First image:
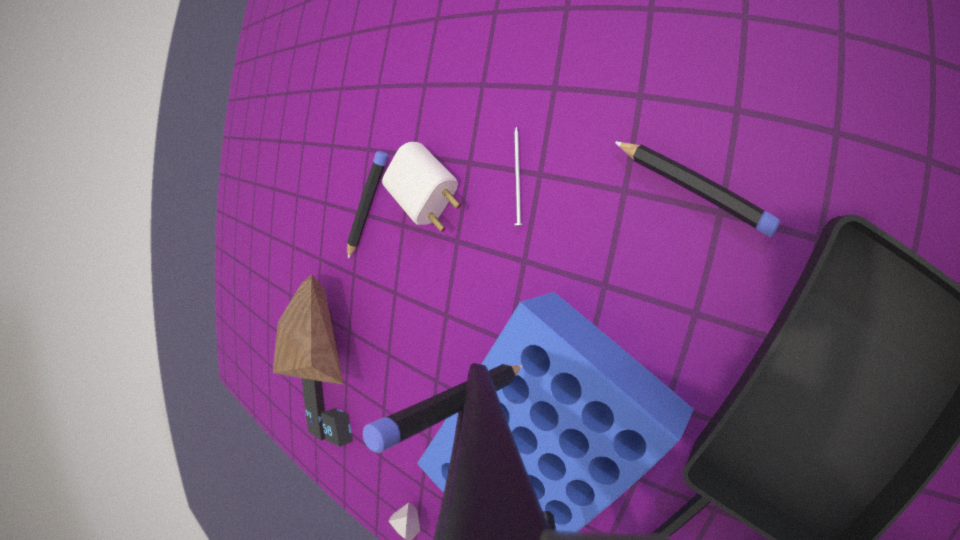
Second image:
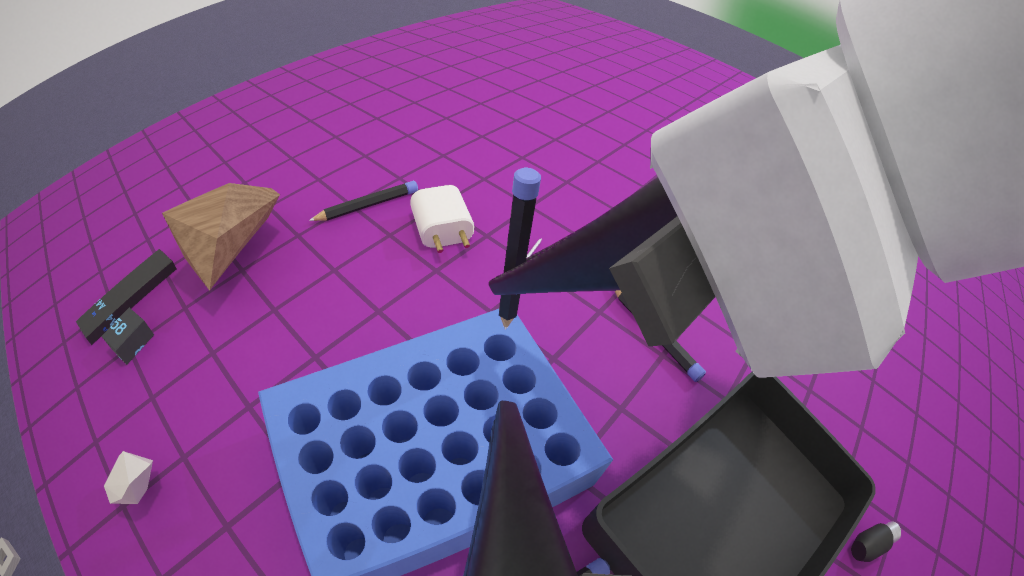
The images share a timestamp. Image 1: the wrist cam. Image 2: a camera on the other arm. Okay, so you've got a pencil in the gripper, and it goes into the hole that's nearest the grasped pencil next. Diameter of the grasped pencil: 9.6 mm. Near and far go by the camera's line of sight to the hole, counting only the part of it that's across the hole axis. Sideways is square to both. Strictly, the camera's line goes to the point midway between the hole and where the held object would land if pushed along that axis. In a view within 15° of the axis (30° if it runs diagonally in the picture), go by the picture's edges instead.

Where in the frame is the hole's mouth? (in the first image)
(534, 361)
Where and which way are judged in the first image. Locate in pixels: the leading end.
(521, 366)
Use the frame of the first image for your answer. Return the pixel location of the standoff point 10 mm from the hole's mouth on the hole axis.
(524, 366)
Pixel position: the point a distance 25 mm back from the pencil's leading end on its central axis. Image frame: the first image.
(491, 381)
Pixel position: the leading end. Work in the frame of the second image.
(505, 328)
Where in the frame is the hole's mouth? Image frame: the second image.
(500, 347)
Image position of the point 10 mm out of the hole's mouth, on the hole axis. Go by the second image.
(501, 335)
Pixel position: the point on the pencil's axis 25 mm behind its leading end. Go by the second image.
(510, 295)
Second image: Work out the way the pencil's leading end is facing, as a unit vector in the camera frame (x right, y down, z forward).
[-0.10, 0.66, 0.74]
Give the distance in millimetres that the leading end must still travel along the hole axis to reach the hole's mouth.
14.4 mm
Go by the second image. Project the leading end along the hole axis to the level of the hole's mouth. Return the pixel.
(503, 345)
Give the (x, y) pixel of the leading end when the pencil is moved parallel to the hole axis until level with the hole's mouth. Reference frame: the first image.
(536, 358)
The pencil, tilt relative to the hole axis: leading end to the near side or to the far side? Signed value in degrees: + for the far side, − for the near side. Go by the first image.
0
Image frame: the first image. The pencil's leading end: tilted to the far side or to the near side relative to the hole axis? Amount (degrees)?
0°
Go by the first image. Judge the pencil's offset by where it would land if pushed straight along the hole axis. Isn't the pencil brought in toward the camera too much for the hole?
Yes
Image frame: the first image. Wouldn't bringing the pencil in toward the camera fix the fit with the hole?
No
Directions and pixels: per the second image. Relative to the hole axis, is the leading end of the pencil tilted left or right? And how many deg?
0°
